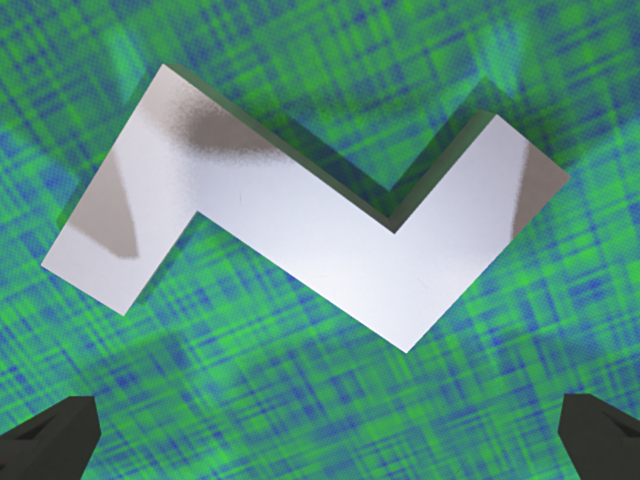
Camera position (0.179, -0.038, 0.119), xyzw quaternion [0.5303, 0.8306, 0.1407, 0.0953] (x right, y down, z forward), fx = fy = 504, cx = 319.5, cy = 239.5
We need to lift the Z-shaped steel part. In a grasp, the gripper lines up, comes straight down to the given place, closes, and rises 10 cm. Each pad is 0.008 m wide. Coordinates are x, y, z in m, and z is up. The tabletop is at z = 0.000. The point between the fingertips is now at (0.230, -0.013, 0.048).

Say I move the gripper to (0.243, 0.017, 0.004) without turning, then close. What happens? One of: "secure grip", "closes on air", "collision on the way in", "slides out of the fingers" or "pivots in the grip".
closes on air

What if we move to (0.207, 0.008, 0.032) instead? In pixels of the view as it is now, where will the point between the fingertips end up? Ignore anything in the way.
(477, 310)

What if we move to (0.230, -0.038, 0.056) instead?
(175, 392)
